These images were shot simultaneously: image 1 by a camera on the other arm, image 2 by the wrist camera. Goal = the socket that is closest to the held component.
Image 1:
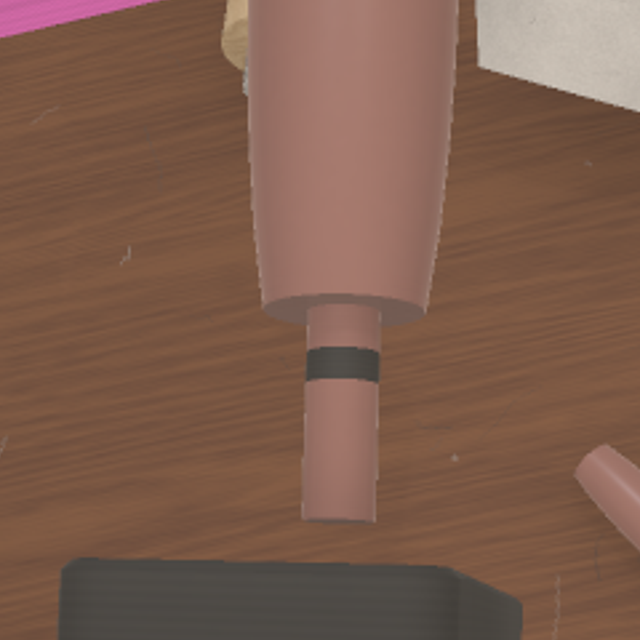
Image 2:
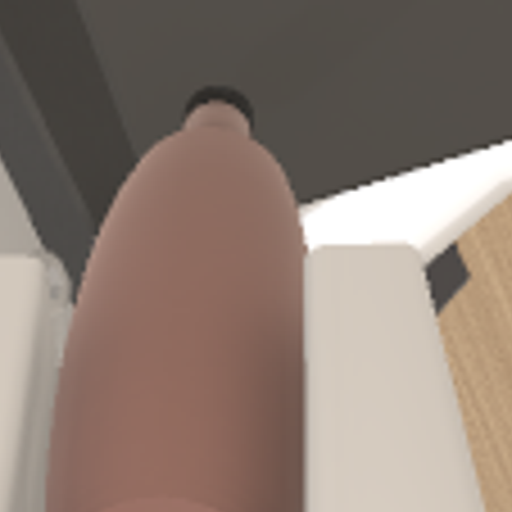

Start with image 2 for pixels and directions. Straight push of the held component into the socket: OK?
Yes. It's lined up and straight, so slide it straight in.
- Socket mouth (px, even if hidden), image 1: [337, 567]
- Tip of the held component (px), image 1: [338, 521]
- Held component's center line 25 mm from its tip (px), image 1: [350, 80]
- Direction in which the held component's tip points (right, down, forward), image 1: [-0.03, 0.99, -0.10]
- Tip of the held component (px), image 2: [217, 133]
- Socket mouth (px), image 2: [218, 119]
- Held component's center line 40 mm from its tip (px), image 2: [183, 433]
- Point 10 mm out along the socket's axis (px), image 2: [212, 177]
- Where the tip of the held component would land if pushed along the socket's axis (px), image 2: [218, 119]
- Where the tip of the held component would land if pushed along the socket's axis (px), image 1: [337, 567]
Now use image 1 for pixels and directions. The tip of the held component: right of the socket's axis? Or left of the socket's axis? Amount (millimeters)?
0.0 mm
